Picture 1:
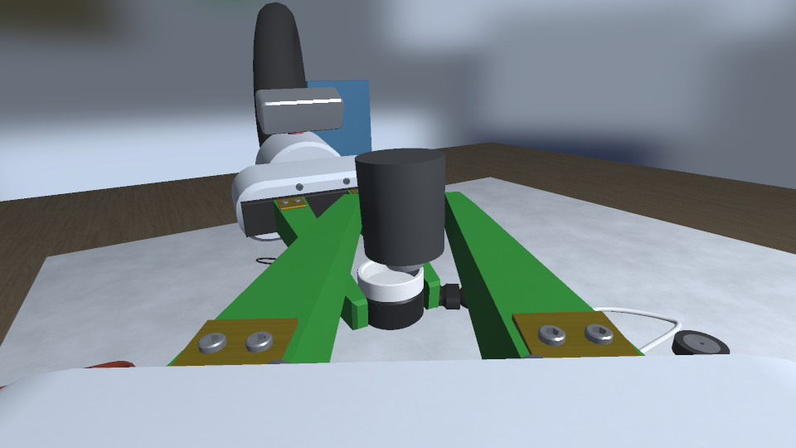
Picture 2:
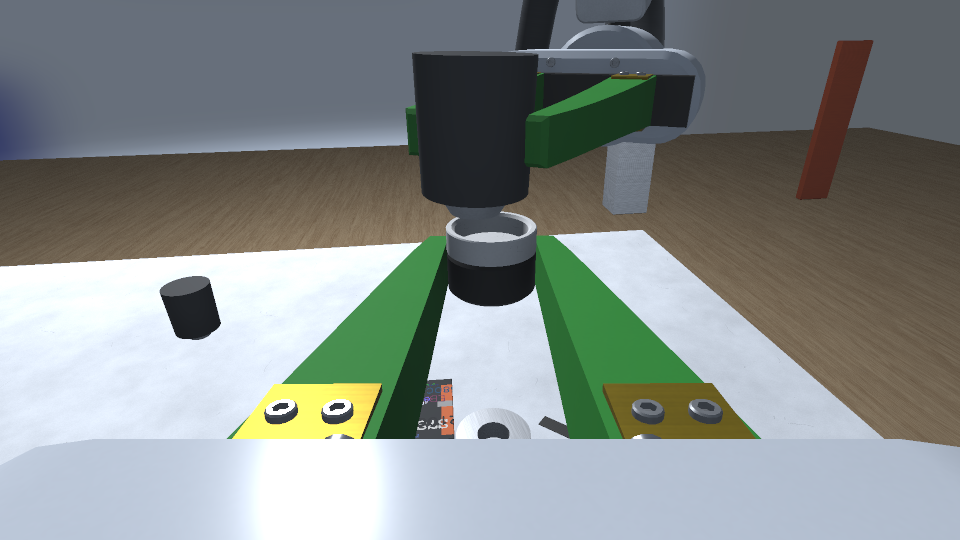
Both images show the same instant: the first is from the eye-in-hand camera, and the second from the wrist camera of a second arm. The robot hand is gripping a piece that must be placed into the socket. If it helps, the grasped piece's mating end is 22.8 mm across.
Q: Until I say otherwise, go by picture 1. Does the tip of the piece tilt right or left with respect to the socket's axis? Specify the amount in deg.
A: Right, 1 degree

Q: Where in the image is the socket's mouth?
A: (390, 269)

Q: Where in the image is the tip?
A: (405, 263)

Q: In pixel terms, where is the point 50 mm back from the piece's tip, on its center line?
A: (400, 156)

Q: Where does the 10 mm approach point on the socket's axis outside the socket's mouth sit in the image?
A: (389, 249)

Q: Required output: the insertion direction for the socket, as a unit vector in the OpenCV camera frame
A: [0.02, 0.94, 0.33]

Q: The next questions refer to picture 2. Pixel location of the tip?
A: (475, 211)

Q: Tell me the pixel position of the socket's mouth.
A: (491, 225)

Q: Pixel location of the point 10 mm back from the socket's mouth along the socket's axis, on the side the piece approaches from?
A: (491, 197)

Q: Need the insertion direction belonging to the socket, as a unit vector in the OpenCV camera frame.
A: [0.01, 0.90, 0.43]

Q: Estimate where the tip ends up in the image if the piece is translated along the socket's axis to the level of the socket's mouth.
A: (475, 221)

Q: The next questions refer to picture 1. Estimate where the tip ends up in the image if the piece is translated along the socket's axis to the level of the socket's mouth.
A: (405, 270)
